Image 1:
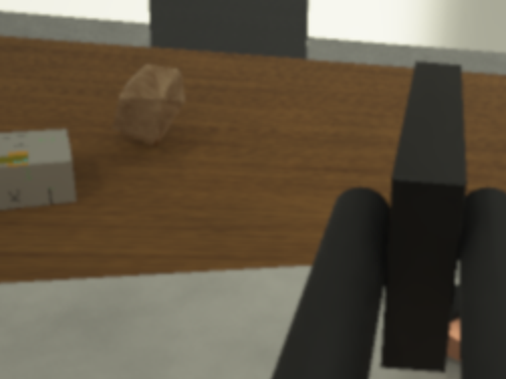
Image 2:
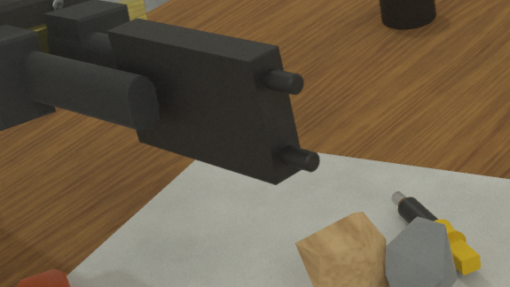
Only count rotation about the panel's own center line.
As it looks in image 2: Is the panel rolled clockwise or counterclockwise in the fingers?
counterclockwise
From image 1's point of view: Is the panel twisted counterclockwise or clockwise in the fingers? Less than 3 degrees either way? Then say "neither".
clockwise
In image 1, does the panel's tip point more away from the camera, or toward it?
away
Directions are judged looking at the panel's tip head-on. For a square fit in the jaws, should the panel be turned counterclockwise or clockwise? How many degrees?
clockwise, 5 degrees
